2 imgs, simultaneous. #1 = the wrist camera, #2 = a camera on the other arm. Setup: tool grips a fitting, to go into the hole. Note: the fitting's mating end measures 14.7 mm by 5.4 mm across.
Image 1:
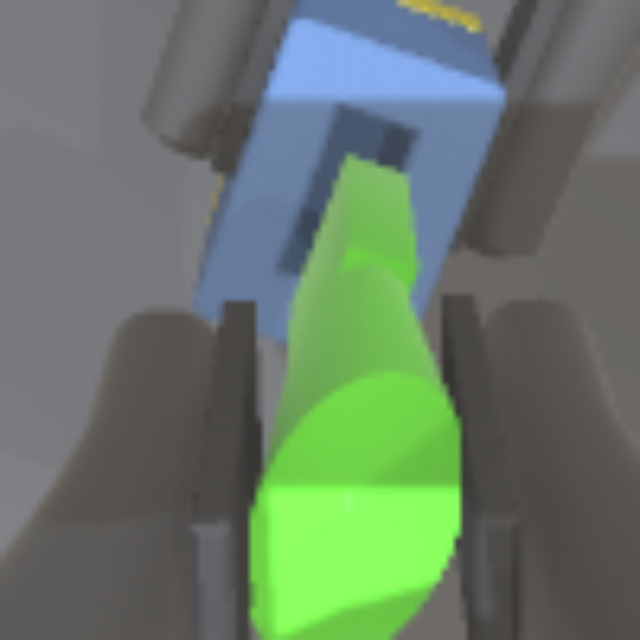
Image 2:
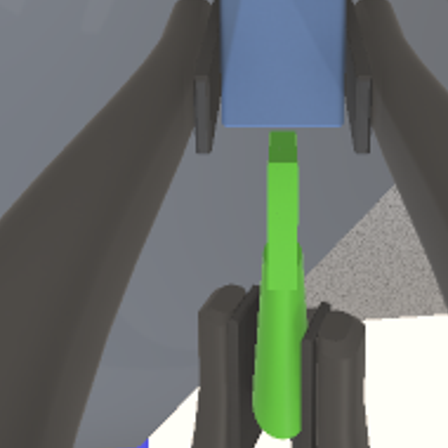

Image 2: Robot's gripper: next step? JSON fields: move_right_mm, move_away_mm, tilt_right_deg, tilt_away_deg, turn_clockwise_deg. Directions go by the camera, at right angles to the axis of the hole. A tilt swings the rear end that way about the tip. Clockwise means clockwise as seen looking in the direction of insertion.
{"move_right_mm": 0.0, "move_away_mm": -0.1, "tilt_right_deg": 0, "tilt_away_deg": 0, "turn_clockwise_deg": 0}

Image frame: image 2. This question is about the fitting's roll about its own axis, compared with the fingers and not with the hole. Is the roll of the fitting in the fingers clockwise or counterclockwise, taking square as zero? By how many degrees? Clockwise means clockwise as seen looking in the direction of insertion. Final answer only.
clockwise, 21.0°

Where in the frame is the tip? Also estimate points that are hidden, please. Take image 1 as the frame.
(347, 239)

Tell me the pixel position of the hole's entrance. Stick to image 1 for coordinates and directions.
(347, 204)

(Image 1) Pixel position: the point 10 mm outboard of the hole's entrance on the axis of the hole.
(348, 238)

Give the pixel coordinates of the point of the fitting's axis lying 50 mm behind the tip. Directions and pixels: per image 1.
(353, 492)

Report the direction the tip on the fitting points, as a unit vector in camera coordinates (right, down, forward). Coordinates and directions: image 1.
[-0.02, -0.32, 0.95]

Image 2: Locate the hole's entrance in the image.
(282, 96)

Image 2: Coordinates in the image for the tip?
(282, 145)

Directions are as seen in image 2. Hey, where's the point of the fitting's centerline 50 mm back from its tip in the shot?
(282, 377)

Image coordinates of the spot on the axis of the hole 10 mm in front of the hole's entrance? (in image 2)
(282, 146)

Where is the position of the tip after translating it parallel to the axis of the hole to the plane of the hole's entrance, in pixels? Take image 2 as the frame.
(282, 95)

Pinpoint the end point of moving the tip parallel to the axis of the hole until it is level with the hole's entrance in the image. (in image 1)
(346, 205)
